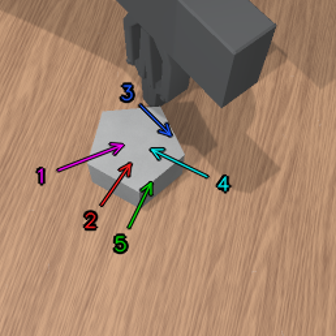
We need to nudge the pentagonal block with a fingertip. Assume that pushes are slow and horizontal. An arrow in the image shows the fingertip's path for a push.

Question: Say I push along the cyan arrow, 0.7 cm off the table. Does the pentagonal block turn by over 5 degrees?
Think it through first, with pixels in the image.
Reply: The push goes from (207, 176) to (151, 149).
In the image, it goes mostly left.
The center of mass is at (135, 155). Projected to the push's height, it's at (135, 160).
The push's line passes above the center of mass.
Pushing left, above the center of mass, turns it counterclockwise.
Answer: Yes
